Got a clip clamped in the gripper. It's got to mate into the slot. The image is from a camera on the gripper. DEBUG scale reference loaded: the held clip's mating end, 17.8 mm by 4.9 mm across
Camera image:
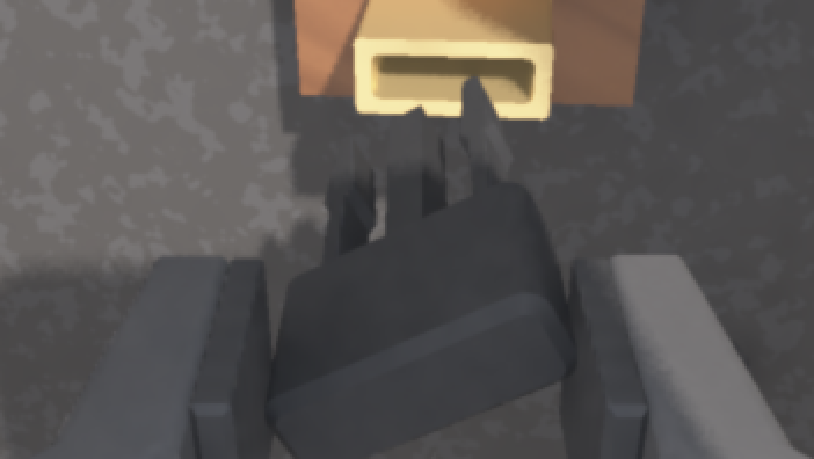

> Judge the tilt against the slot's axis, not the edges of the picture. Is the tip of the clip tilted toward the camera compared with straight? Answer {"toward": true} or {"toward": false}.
{"toward": false}
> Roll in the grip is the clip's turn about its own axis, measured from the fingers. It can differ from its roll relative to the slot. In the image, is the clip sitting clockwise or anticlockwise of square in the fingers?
anticlockwise
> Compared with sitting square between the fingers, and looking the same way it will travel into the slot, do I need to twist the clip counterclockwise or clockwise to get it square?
clockwise
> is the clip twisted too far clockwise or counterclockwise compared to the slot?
counterclockwise
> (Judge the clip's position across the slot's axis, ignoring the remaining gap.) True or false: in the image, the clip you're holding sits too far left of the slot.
True
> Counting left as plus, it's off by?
2.8 mm
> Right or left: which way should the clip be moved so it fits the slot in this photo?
right
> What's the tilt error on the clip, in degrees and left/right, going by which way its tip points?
4.9° left
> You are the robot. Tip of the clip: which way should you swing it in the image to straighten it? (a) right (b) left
a
